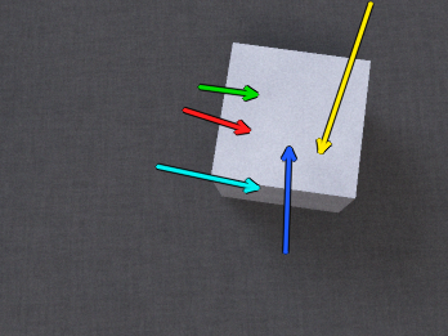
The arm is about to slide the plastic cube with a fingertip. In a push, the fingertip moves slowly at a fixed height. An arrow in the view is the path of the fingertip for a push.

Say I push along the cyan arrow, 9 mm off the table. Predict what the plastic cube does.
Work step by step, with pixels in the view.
The push goes from (157, 166) to (256, 187).
In the view, it goes mostly right.
The center of mass is at (289, 134). Projected to the push's height, it's at (288, 143).
The push's line passes below the center of mass.
Pushing right, below the center of mass, turns it counterclockwise.
Answer: It slides, and turns counterclockwise by about 25° (seen from above).
